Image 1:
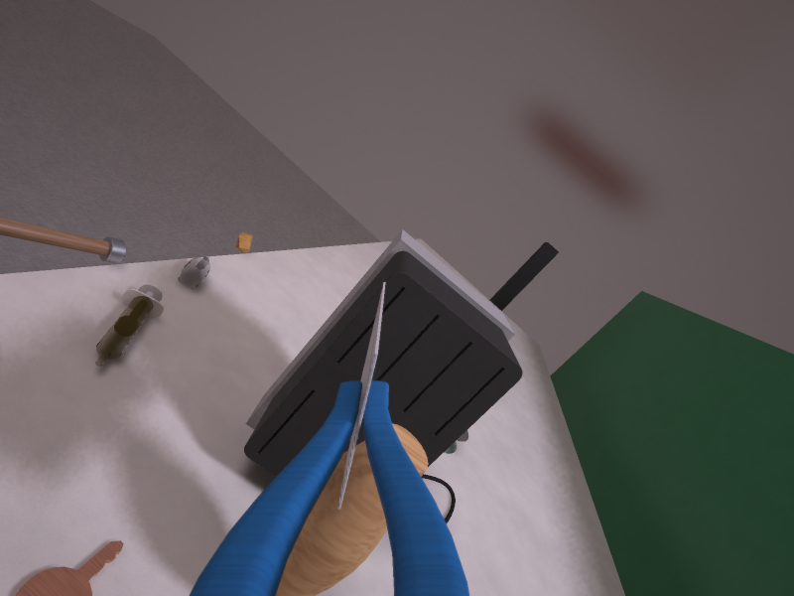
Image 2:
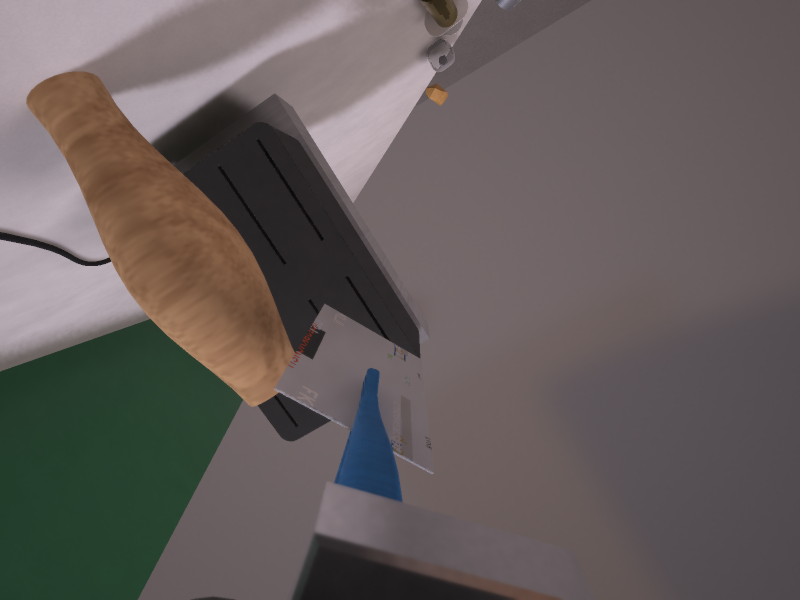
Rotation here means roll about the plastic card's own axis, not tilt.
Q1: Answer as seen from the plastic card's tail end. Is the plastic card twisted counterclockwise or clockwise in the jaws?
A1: Clockwise

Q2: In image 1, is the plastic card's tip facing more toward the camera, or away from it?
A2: Away

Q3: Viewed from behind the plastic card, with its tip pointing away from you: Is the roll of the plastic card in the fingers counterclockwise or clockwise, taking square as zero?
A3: Clockwise

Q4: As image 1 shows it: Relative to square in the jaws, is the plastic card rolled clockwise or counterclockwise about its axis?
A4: Clockwise
